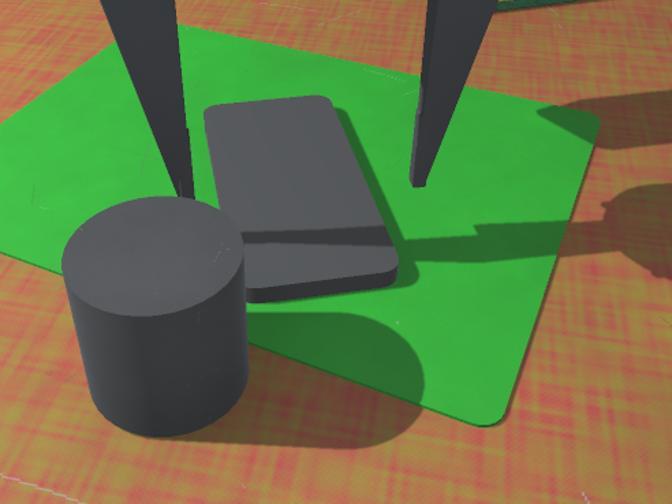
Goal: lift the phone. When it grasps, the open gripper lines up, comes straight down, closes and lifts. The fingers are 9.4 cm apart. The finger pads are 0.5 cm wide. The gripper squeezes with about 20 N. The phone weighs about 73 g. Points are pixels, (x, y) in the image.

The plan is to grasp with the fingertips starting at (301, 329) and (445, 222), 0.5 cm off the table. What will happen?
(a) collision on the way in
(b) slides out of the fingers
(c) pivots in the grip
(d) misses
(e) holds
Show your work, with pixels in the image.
Way in: clear.
The fingers overlap it by 0.4 cm from their tips.
They meet a corner or a slope.
That's too steep for friction to hold.
Answer: b
